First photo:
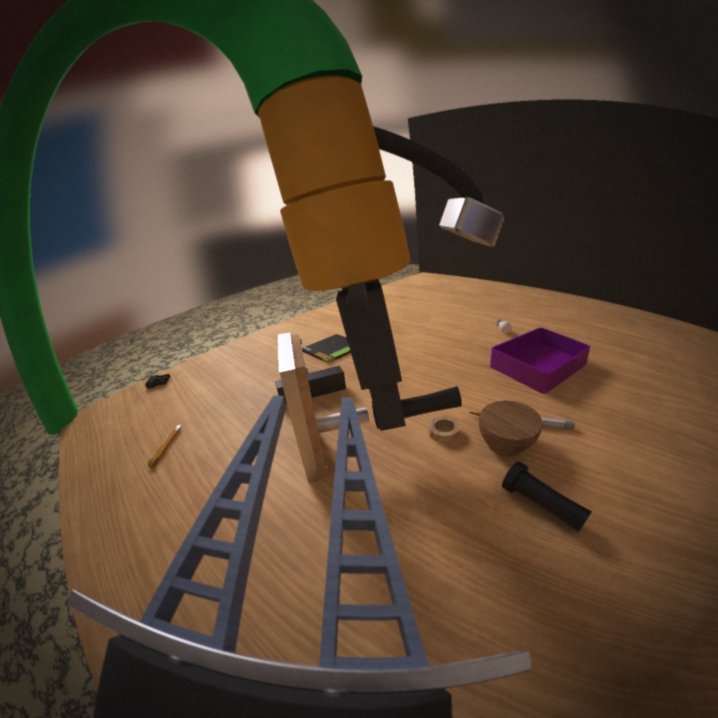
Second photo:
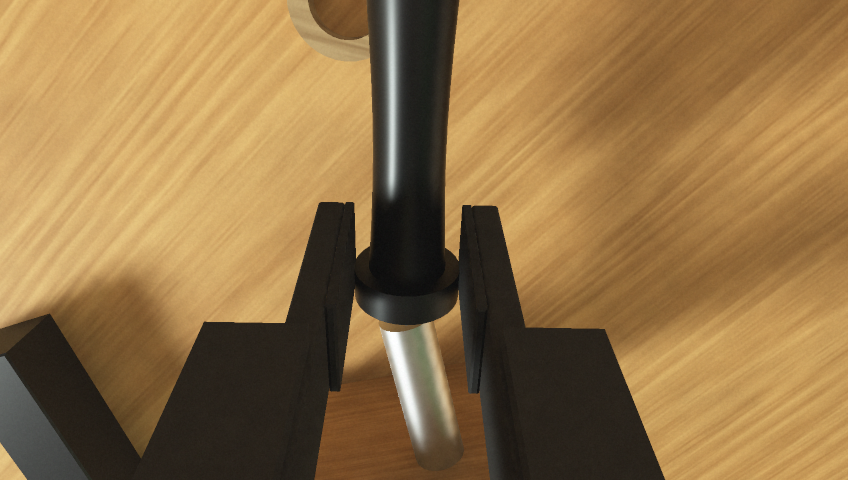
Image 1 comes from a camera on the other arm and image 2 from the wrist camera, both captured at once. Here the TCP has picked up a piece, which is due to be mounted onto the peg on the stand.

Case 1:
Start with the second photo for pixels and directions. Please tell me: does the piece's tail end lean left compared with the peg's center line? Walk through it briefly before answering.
Leading end at [406, 293]
50 mm back along its center line: [410, 88]
If it were straight, that would be at [354, 85]
The difference has a component of 52.5 px right
At about 4.91 px/mm, that's 52.5 / 4.91 = 10.7 mm
Its tail end leans asin(10.7 / 50) = 12° that way, so its leading end points left
Answer: No
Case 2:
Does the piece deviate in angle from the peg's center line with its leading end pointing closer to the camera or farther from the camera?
Farther
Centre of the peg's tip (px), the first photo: [367, 414]
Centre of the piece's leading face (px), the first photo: [374, 414]
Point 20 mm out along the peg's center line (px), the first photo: [390, 409]
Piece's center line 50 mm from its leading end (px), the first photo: [434, 402]
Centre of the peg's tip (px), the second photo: [405, 317]
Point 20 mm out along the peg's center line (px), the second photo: [385, 242]
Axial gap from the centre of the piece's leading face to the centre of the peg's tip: 5.9 mm
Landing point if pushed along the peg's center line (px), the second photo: [412, 315]
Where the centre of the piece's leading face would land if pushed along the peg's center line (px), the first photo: [367, 416]
